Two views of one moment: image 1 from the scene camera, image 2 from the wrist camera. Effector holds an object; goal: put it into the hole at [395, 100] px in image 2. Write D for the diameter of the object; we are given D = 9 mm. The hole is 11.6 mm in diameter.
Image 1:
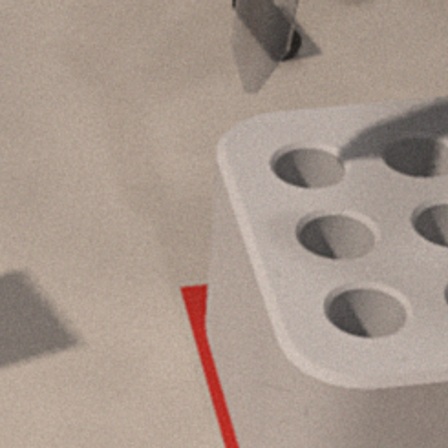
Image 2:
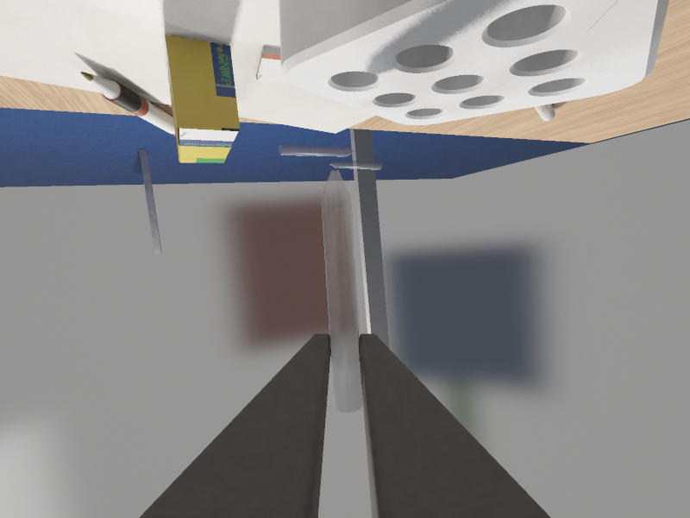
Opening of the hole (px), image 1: [337, 233]
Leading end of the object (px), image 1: [251, 90]
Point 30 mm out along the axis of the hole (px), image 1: [358, 69]
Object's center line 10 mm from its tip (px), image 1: [261, 32]
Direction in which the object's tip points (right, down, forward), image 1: [-0.06, 0.74, 0.67]
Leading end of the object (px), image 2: [334, 170]
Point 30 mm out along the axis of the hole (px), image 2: [392, 206]
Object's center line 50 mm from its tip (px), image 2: [344, 336]
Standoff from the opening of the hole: 19.7 mm
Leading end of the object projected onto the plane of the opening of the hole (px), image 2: [334, 99]
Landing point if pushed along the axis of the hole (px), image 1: [243, 193]
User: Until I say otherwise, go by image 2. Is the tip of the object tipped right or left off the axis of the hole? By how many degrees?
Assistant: Left, 4°
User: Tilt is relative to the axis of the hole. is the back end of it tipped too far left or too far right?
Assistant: right
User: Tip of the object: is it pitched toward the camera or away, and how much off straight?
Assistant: Away, 5°
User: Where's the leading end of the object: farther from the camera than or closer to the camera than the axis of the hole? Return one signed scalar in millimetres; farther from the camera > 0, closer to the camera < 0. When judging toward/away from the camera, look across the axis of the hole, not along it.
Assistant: -2.3
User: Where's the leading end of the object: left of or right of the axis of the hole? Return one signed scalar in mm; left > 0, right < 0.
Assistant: +17.4
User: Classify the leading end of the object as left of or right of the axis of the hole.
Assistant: Left
